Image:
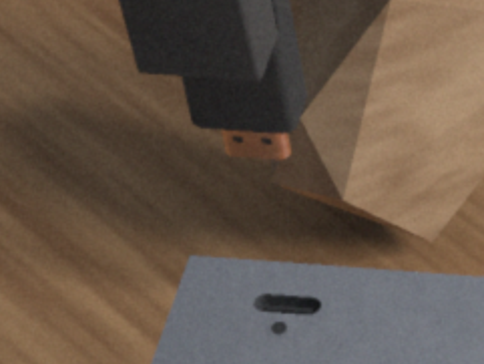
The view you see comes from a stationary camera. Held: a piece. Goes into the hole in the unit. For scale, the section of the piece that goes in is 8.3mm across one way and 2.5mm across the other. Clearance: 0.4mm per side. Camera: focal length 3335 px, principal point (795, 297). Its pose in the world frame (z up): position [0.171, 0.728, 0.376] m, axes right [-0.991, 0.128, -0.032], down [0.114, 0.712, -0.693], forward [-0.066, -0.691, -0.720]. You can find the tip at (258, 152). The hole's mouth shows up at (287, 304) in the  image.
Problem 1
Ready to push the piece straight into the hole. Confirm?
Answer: Yes. It's lined up and straight, so push it straight in.
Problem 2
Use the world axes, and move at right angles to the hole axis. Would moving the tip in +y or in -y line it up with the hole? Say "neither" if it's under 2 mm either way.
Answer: neither
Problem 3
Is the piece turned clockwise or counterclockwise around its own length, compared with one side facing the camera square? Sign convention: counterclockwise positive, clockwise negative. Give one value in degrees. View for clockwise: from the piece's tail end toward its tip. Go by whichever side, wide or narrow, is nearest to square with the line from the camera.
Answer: -22
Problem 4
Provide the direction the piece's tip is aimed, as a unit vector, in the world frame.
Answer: [0.00, -0.01, -1.00]
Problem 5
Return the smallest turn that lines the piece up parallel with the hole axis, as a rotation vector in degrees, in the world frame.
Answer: [0, 0, 0]
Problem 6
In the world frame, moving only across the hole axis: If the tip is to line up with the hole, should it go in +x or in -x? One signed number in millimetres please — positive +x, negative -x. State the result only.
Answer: 0.2
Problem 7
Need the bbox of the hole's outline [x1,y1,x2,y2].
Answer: [253, 293, 321, 315]
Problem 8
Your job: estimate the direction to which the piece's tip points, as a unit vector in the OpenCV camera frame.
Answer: [0.03, 0.69, 0.72]
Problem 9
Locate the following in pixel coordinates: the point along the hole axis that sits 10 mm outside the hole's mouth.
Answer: (276, 250)
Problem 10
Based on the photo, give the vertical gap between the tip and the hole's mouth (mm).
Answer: 27.1 mm
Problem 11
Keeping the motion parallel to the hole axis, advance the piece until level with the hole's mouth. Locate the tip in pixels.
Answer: (289, 302)
